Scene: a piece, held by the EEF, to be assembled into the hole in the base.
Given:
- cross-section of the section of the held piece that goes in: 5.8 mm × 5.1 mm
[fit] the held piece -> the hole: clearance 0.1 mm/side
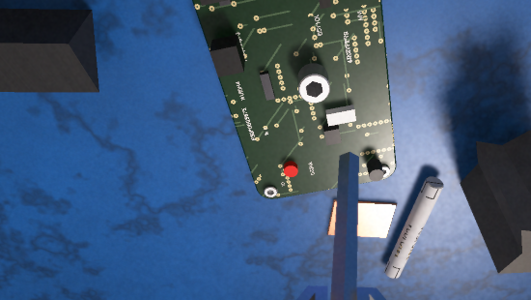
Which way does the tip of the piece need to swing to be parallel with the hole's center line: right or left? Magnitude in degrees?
Left, 8°
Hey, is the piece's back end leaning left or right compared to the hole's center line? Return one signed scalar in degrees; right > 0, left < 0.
-8
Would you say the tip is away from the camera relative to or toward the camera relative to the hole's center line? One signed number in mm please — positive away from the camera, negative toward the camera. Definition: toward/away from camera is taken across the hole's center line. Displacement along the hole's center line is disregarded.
-2
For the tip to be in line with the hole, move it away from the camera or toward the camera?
Away
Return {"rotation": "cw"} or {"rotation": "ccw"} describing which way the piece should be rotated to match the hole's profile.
{"rotation": "ccw"}
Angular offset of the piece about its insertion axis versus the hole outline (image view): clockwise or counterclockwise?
clockwise
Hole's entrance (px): (314, 89)
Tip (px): (348, 159)
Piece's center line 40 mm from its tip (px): (343, 283)
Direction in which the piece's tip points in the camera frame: [0.07, -0.71, 0.70]
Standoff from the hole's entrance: 43 mm
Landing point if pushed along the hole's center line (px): (334, 80)
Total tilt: 8°
